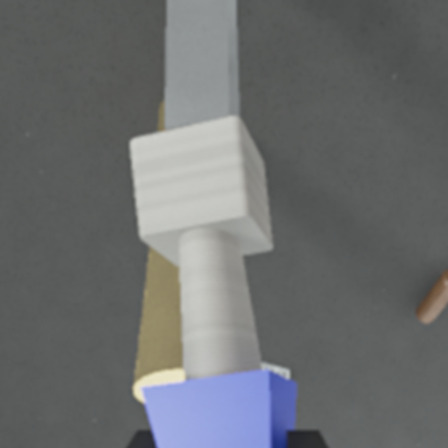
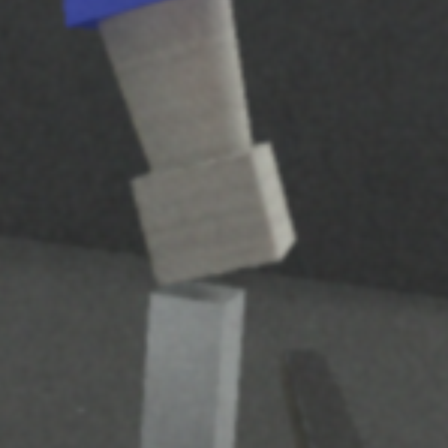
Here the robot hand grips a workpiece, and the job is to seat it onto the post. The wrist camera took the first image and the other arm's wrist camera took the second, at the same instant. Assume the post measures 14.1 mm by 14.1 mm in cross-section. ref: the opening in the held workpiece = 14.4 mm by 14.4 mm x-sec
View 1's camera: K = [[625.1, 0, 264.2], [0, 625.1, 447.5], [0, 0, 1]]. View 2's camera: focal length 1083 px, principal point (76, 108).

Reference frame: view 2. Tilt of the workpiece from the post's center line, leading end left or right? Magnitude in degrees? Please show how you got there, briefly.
Leading end at (228, 262)
30 mm back along its center line: (187, 105)
If it were straight, that would be at (239, 101)
The difference has a component of 51.4 px left
At about 5.45 px/mm, that's 51.4 / 5.45 = 9.4 mm
Its tail end leans asin(9.4 / 30) = 18° that way, so its leading end points right
Answer: 18° right
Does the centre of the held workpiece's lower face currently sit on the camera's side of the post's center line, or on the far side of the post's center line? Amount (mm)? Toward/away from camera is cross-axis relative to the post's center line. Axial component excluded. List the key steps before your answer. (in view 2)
View 2: leading end at (228, 262), post at (198, 291)
View 1: leading end at (200, 152), post at (204, 148)
Let g be the gap along the axis, d the offset away from view 2's camera, and s the offset to the right in view 2
s ≈ 5.2 mm
In view 2 it looks 5.8 mm out along the axis: 0.97 g + 0.23 d = 5.8
In view 1 it looks -0.8 mm across the axis (right is positive): -0.88 d - 0.47 s = -0.8
Solving: g = 6.4 mm, d = -1.9 mm
Answer: 1.9 mm to the camera's side
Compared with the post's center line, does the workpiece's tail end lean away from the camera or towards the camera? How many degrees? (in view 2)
3° away
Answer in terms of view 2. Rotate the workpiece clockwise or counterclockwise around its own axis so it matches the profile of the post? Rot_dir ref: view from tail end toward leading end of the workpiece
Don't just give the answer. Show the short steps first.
Across its leading end, its midline runs from (169, 274) to (288, 249)
Matched to the post, that would run from (171, 273) to (287, 250)
So it's rolled about 6° counterclockwise
Answer: clockwise
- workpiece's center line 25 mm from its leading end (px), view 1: (213, 270)
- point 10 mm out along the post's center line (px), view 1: (204, 185)
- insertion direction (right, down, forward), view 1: [-0.04, -0.95, 0.32]
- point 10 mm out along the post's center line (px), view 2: (201, 239)
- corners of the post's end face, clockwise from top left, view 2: (150, 293), (174, 279), (244, 289), (224, 305)
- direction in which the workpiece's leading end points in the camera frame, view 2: [0.25, 0.97, -0.03]
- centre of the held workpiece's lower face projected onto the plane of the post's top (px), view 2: (225, 296)
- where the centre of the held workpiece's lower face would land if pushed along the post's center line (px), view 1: (200, 128)
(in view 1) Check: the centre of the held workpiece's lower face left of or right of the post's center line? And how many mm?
0.8 mm left
